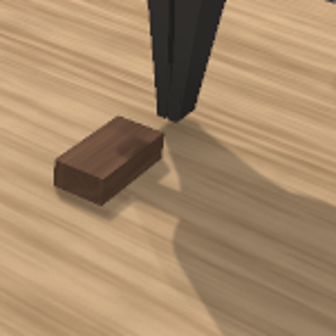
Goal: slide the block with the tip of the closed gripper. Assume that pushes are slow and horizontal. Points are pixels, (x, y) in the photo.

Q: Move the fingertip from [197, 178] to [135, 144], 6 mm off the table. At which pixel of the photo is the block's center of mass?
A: [110, 158]

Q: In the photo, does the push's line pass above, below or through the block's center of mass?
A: Above it

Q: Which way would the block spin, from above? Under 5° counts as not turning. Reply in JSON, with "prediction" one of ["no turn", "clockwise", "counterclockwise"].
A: {"prediction": "counterclockwise"}
